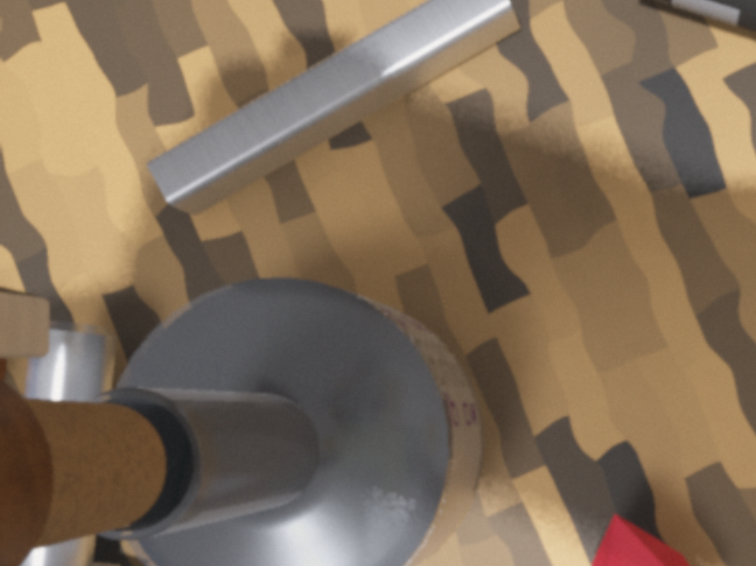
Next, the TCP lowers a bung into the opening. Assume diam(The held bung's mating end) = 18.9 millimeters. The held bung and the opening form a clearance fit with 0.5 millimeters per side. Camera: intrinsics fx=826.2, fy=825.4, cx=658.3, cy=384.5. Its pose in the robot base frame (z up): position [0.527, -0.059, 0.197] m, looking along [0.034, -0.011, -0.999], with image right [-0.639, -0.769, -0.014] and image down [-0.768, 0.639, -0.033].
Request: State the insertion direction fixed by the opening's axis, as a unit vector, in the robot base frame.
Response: [0.00, 0.00, -1.00]
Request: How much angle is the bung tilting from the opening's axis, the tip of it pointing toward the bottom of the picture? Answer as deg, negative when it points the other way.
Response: 0
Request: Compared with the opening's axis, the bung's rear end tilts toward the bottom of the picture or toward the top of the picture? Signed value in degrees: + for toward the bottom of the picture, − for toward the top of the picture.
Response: 0
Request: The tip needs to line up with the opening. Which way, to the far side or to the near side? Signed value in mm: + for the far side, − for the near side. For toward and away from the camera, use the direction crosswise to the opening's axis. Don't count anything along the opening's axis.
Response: 1.3
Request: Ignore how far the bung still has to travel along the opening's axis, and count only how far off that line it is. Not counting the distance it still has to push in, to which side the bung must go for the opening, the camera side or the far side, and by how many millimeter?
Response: To the far side, 1.3 mm.
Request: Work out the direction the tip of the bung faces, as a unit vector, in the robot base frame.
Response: [0.00, 0.00, -1.00]
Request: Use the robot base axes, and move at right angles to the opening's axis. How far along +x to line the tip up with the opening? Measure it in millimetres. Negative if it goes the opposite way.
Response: 0.8
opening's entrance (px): [126, 463]
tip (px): [102, 466]
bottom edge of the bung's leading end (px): [107, 530]
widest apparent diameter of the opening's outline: 136 px
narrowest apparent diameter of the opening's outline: 132 px
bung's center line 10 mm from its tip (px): [48, 471]
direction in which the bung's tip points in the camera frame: [0.01, 0.03, 1.00]
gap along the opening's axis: 7.0 mm
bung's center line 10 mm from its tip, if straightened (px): [48, 471]
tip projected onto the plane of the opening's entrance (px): [135, 463]
